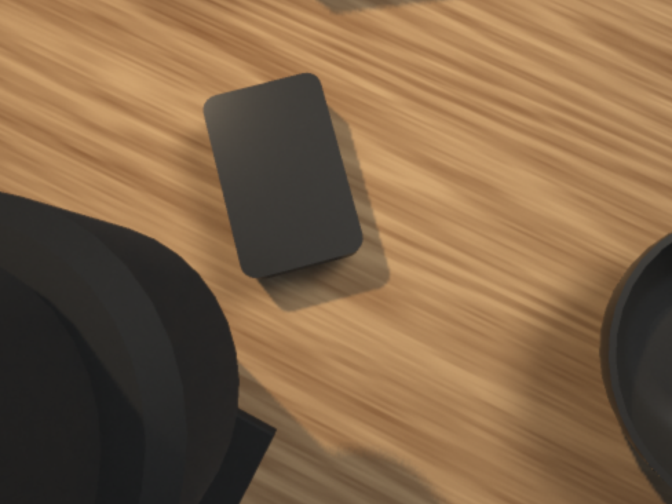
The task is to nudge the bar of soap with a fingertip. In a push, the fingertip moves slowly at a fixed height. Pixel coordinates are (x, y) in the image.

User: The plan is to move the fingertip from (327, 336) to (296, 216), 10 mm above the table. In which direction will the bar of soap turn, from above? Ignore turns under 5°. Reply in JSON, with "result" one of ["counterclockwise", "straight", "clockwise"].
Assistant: {"result": "straight"}
